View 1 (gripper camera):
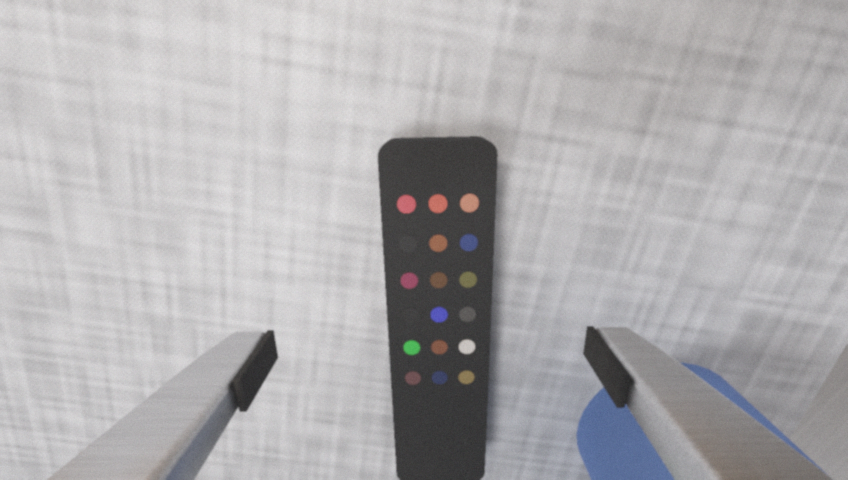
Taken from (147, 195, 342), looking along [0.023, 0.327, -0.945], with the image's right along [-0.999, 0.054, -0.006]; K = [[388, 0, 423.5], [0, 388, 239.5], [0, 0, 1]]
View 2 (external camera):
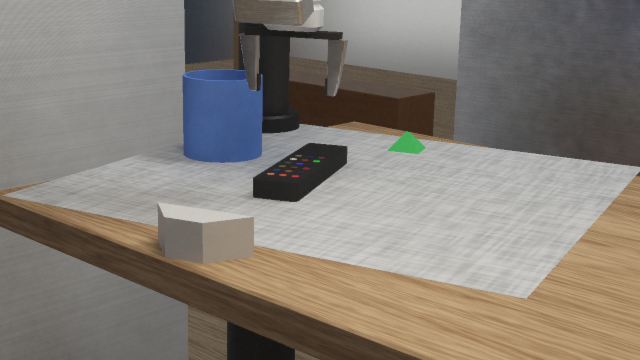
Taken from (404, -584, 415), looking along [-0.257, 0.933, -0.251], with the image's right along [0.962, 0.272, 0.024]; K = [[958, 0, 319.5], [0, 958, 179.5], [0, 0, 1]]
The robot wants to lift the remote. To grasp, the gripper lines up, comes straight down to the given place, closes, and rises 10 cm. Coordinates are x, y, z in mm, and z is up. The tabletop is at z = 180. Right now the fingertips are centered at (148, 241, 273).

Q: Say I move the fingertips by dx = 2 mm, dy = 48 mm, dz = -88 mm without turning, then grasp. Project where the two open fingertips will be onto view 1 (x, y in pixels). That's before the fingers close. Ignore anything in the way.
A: (360, 322) and (498, 321)

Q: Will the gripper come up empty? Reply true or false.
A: false
